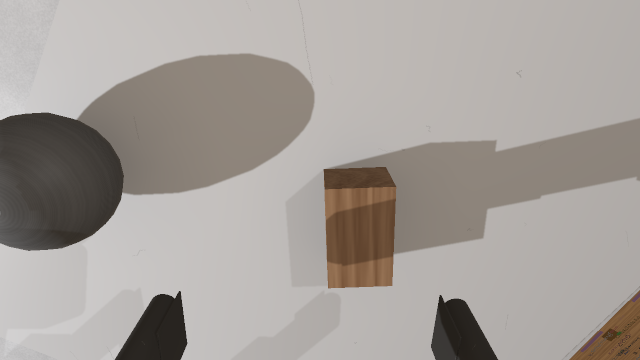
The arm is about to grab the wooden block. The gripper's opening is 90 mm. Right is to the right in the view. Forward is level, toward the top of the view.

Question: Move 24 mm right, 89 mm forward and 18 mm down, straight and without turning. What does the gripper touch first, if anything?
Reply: Nothing

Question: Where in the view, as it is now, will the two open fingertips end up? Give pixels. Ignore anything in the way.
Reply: (243, 53) and (523, 60)
